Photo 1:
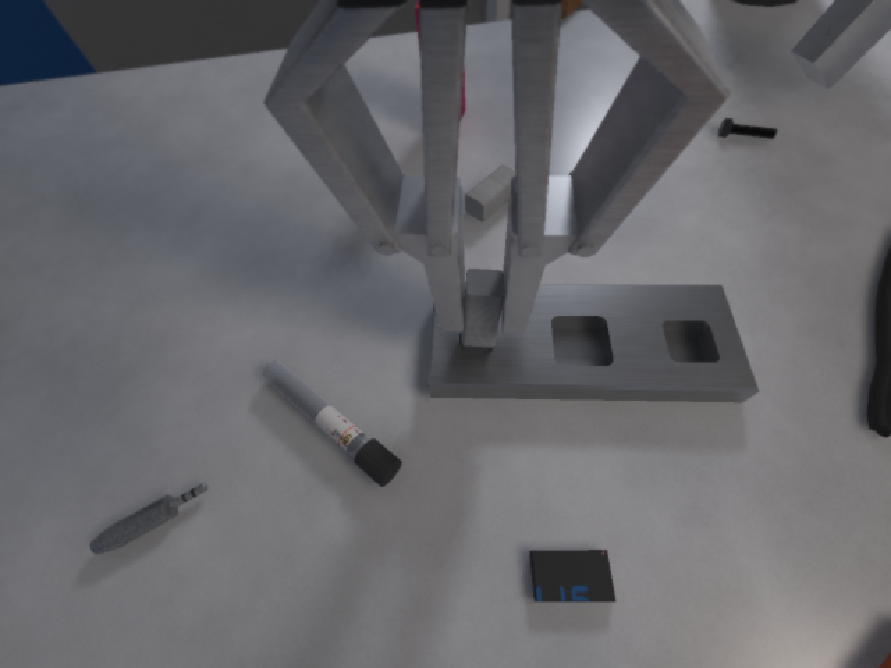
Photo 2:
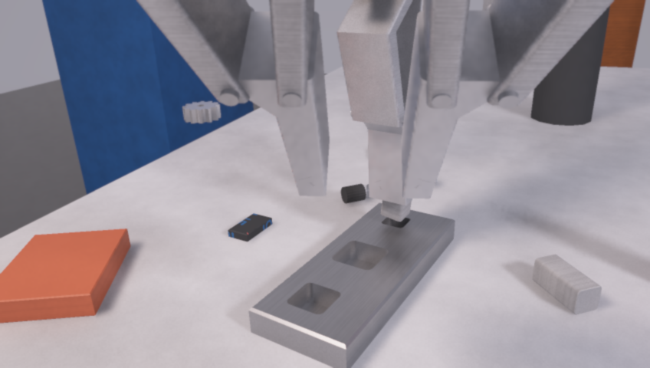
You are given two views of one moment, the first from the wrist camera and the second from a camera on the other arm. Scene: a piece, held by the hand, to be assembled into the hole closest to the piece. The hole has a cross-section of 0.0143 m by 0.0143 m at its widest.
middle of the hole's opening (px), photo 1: (475, 339)
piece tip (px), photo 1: (478, 333)
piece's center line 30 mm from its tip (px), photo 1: (485, 285)
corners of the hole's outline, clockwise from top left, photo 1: (460, 325), (492, 325), (492, 354), (459, 353)
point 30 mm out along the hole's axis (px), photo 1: (475, 301)
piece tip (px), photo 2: (395, 213)
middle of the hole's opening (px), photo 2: (396, 221)
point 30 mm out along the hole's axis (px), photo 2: (397, 175)
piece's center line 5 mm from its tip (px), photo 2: (396, 206)
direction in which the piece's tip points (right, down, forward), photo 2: [-0.04, 0.86, 0.52]
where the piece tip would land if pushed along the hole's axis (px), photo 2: (395, 221)
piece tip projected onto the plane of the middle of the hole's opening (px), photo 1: (478, 339)
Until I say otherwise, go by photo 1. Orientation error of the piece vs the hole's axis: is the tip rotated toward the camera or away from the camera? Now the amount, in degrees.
toward, 8°
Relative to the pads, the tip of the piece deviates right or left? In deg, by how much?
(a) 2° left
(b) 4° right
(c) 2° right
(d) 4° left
d
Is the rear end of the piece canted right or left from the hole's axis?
right
